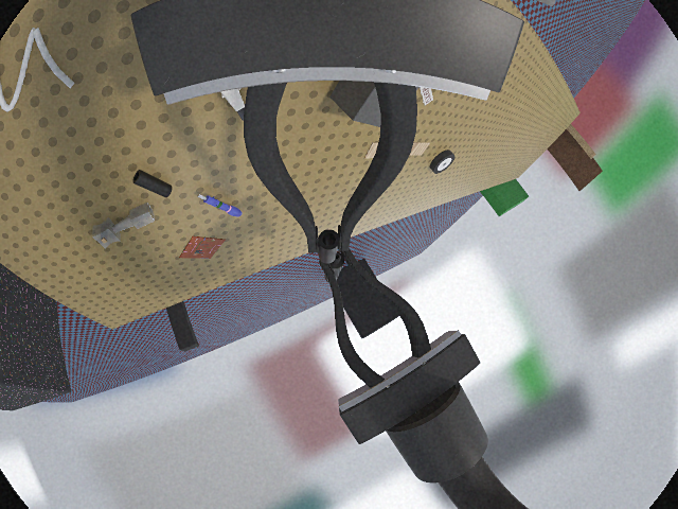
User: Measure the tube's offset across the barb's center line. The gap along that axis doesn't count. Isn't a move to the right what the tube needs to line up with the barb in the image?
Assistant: Yes

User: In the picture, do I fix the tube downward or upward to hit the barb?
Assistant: Fix it upward in the picture.

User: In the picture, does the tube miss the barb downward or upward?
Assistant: It misses downward in the picture.

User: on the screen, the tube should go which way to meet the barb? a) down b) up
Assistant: b
